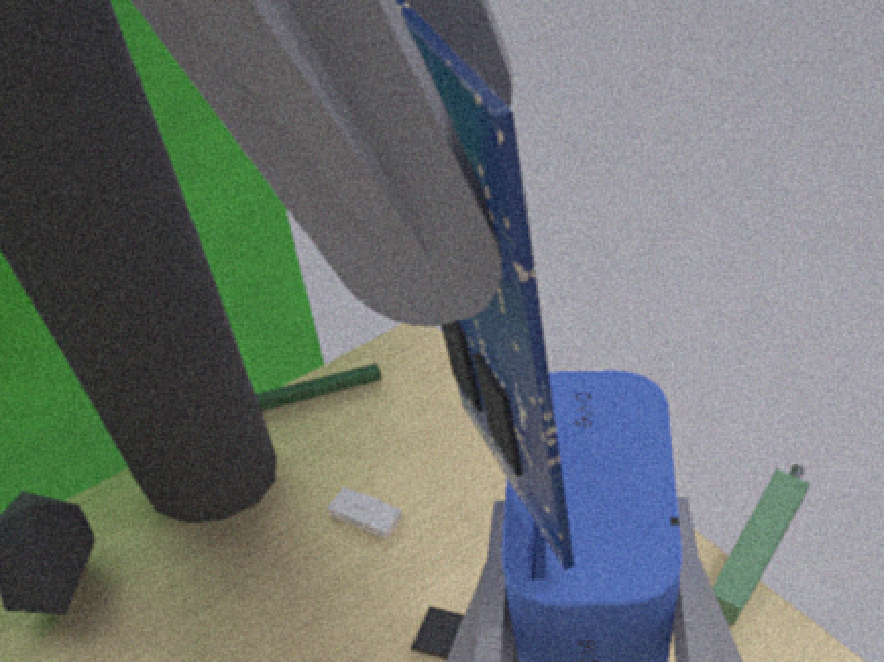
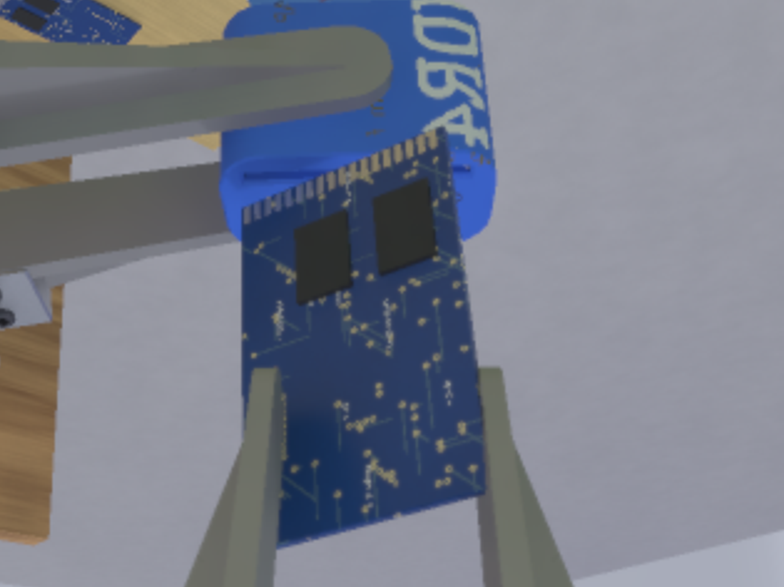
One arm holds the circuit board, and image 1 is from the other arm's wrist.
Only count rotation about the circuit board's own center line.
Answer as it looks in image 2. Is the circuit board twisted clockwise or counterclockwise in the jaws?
counterclockwise
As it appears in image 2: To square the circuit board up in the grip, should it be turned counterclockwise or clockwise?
clockwise
